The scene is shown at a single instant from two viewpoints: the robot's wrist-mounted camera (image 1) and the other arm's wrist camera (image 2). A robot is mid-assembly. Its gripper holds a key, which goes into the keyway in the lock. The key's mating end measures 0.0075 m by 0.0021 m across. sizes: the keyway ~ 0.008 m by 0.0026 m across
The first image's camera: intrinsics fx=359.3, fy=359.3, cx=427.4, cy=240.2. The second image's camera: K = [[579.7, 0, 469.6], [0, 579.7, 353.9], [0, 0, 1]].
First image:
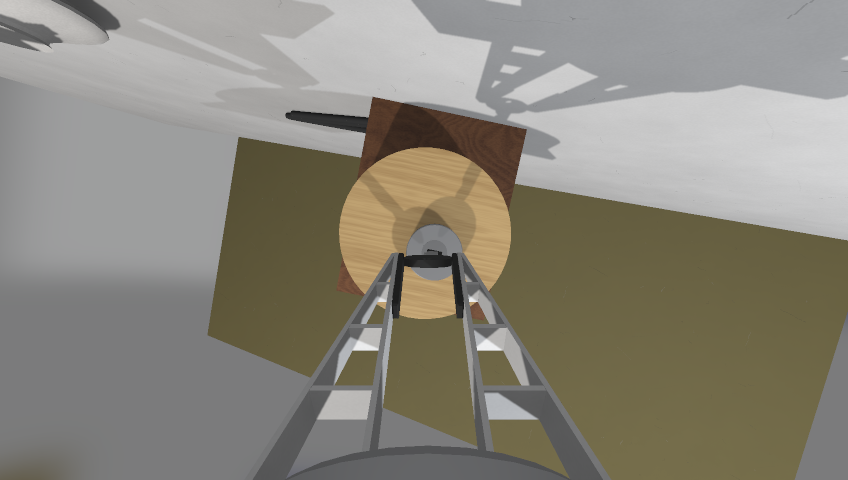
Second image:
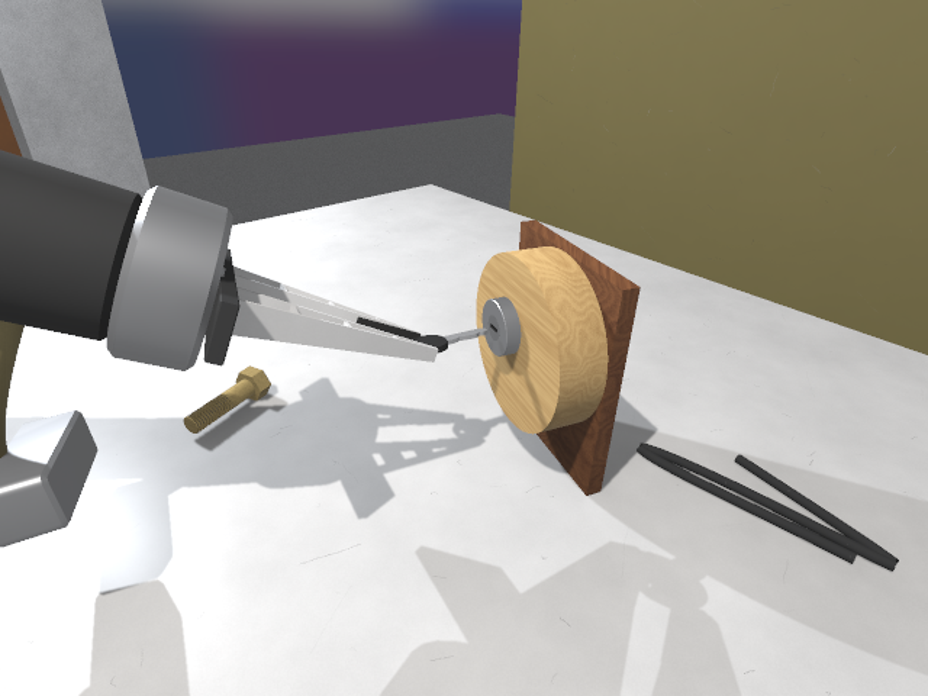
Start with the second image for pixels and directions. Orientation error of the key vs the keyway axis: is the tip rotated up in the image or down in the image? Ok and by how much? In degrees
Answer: Up, 2.2 degrees

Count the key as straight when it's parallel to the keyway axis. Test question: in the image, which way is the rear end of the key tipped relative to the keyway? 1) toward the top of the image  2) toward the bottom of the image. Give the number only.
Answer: 2

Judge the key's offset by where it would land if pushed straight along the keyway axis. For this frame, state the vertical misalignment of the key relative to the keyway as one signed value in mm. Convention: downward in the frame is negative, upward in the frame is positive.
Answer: -0.9 mm

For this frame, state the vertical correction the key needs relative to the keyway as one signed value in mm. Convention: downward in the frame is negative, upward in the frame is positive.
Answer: +0.9 mm

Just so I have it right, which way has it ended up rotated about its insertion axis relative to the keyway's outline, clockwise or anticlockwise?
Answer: Anticlockwise

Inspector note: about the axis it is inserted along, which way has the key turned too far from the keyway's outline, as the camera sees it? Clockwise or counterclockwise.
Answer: counterclockwise

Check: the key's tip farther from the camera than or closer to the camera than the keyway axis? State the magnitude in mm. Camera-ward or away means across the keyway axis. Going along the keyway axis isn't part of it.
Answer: Closer, 1.6 mm

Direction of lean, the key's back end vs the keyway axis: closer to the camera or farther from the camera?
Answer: Closer

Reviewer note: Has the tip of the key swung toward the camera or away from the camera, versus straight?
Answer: The tip has swung 2.1° away from the camera.
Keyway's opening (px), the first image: (434, 252)
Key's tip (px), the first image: (430, 253)
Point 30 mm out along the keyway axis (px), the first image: (435, 260)
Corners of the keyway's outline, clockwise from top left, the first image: (427, 248), (442, 251), (441, 256), (426, 253)
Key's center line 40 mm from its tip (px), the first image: (427, 262)
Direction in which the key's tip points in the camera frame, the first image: [0.05, -0.06, 1.00]
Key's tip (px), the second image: (486, 331)
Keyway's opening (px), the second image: (493, 328)
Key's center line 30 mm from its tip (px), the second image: (432, 343)
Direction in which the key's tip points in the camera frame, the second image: [0.90, -0.22, 0.38]
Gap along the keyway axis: 4.7 mm
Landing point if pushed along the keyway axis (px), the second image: (495, 329)
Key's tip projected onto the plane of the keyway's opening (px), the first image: (430, 252)

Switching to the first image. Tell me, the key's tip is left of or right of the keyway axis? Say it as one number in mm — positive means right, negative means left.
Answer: -1.8

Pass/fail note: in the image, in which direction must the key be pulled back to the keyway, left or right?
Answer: Right
